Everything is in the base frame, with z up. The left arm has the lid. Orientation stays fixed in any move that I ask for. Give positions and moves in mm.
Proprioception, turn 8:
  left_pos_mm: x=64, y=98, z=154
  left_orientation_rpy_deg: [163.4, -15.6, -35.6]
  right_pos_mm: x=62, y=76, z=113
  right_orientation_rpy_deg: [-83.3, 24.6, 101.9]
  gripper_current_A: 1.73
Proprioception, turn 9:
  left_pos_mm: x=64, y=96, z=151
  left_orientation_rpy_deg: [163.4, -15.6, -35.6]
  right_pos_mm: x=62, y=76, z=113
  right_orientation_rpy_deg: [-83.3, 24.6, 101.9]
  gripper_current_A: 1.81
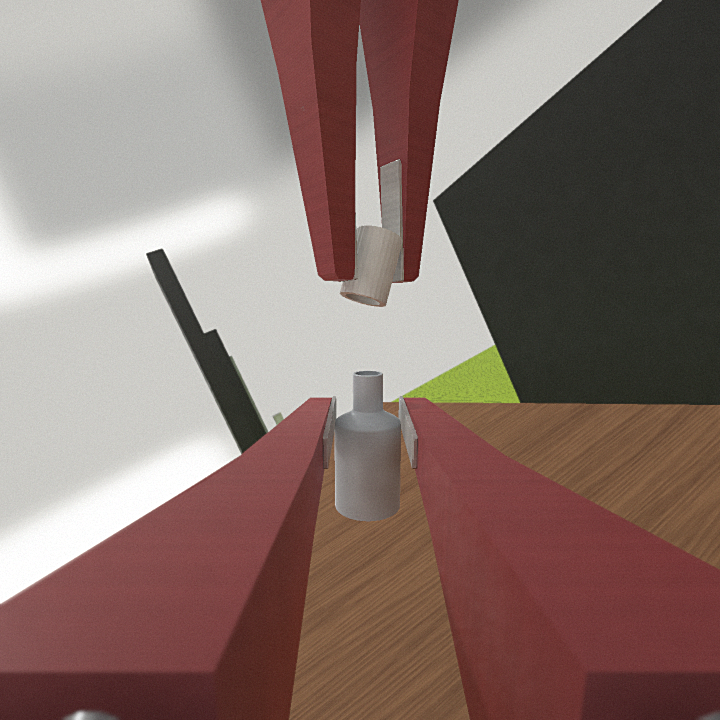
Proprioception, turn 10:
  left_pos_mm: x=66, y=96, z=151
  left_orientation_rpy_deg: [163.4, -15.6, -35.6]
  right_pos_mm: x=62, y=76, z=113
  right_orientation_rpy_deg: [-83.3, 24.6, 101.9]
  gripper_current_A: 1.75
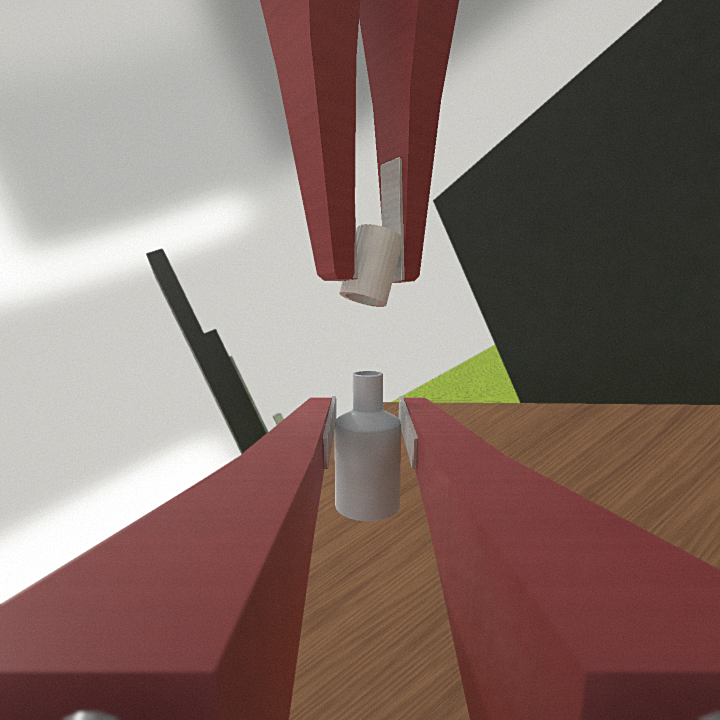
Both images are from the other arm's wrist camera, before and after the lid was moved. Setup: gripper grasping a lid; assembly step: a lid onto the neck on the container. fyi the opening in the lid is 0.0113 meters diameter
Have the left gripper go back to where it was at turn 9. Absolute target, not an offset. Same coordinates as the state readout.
x=64, y=96, z=151
